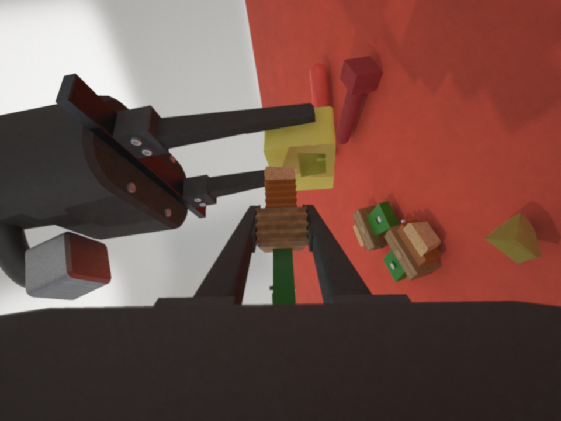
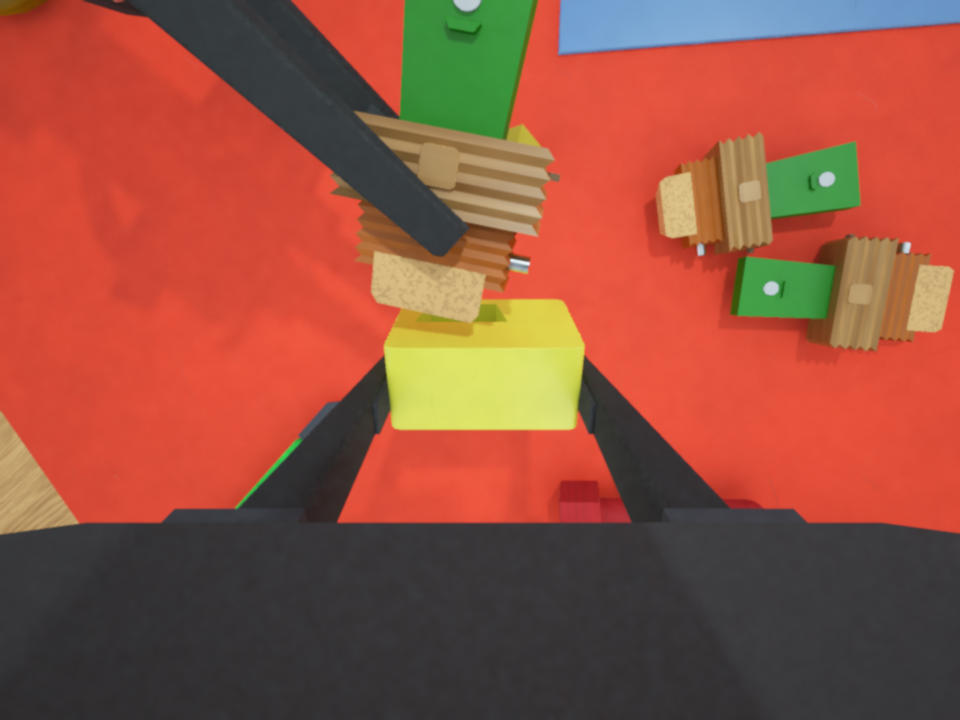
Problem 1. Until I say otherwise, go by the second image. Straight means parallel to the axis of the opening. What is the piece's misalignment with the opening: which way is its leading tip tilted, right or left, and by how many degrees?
Left, 10 degrees

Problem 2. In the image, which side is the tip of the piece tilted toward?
Left

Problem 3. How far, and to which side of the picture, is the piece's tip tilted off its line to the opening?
10° to the left

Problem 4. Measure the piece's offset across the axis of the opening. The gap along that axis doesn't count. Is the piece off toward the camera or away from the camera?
toward the camera

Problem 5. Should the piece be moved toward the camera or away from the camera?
away from the camera

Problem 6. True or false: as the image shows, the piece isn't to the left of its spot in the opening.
False

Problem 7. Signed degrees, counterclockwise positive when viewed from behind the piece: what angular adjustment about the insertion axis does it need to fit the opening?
+8

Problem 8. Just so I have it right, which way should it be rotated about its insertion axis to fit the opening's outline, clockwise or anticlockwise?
Anticlockwise

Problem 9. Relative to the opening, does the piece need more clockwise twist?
No.
